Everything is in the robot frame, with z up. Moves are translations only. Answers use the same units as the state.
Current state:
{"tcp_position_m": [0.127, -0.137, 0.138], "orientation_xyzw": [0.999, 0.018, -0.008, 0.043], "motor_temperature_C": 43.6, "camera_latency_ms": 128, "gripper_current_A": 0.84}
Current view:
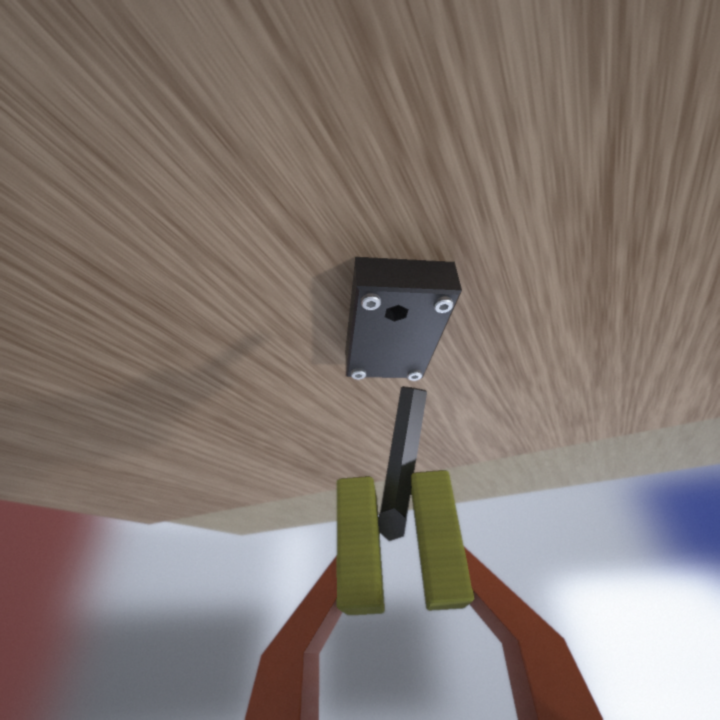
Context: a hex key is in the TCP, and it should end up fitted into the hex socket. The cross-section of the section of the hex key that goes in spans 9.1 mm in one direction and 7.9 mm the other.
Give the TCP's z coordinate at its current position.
0.138 m
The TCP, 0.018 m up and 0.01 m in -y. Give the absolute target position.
[0.127, -0.147, 0.156]
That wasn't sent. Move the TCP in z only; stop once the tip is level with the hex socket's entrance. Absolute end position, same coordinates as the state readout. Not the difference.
[0.127, -0.137, 0.103]
